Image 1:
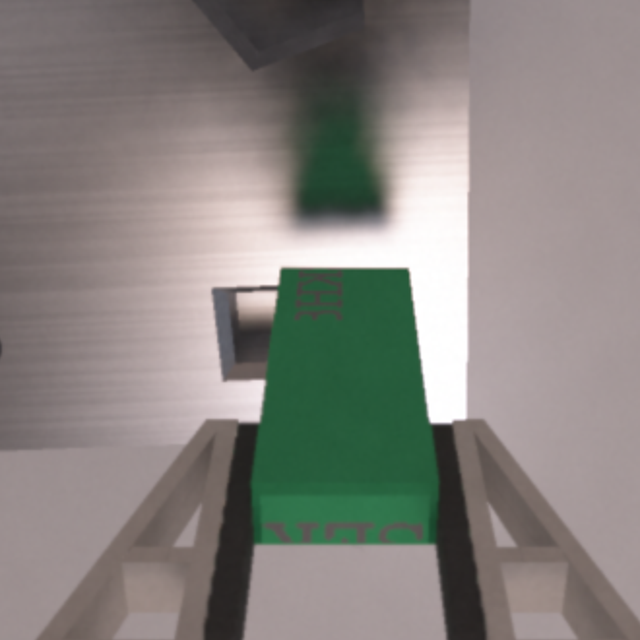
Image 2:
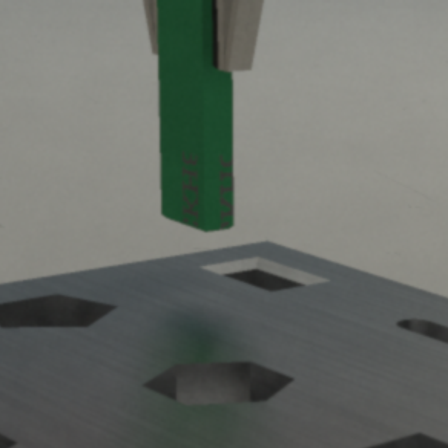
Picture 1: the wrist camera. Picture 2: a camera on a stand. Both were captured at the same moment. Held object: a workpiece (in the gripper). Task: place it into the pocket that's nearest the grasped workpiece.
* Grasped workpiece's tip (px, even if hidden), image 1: (345, 288)
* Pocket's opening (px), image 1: (303, 332)
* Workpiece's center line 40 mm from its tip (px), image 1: (345, 478)
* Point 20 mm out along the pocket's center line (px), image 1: (297, 409)
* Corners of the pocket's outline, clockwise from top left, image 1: (226, 299), (374, 293), (377, 364), (234, 369)
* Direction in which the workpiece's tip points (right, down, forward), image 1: [0.00, -0.48, 0.88]
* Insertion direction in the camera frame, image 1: [0.00, -0.48, 0.88]
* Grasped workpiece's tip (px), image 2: (197, 223)
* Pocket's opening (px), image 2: (264, 273)
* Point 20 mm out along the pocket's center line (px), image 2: (264, 177)
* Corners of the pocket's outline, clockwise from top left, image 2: (212, 267), (256, 260), (317, 280), (273, 288)
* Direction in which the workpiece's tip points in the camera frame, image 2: [-0.05, 0.95, 0.30]
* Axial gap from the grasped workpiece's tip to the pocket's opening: 11 mm
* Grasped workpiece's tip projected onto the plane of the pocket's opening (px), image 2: (198, 275)
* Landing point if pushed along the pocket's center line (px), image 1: (345, 253)
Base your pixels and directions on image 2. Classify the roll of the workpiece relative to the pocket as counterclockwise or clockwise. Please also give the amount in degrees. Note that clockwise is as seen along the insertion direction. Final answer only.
Clockwise, 3 degrees
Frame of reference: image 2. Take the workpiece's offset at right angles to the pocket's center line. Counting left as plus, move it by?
-13 mm
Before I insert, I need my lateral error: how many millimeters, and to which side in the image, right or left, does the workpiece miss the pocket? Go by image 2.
13 mm, left
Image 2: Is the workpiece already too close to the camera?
Yes
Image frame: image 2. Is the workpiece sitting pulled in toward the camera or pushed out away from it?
Pulled in toward the camera, 2 mm.
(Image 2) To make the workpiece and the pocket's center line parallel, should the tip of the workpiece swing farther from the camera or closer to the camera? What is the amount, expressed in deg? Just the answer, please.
0 degrees
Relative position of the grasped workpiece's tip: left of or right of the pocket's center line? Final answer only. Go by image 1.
Right
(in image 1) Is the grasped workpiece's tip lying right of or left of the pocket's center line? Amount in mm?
Right, 5 mm
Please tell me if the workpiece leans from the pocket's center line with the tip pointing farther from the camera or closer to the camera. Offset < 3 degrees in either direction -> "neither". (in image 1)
neither
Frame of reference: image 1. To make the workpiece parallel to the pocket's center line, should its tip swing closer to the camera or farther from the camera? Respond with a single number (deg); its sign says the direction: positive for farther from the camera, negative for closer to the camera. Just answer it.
0
